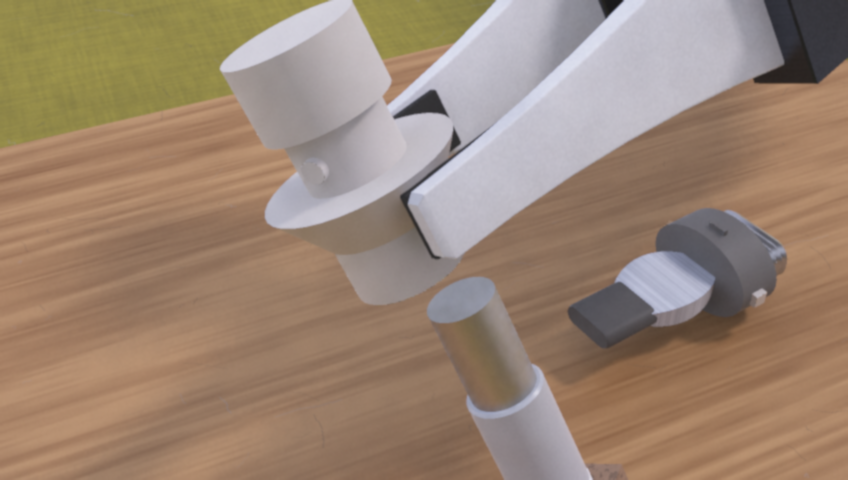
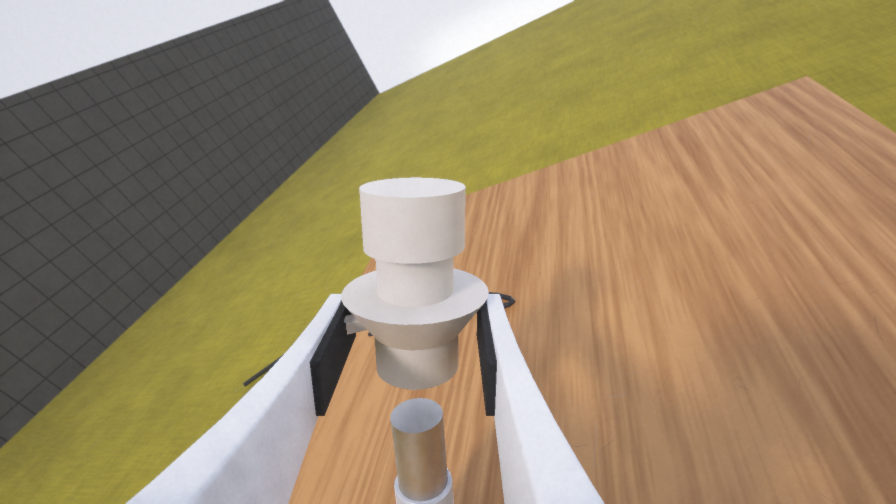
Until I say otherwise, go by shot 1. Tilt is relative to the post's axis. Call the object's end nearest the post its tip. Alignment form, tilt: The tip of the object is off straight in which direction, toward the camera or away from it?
The tip is off straight by 3° toward the camera.
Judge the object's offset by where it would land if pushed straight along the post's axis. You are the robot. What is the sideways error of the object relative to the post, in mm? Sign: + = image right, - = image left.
-6.3 mm
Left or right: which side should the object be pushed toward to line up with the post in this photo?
right
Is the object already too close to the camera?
Yes
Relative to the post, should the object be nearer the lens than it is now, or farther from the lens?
Farther
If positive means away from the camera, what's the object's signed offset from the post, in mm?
-1.9 mm
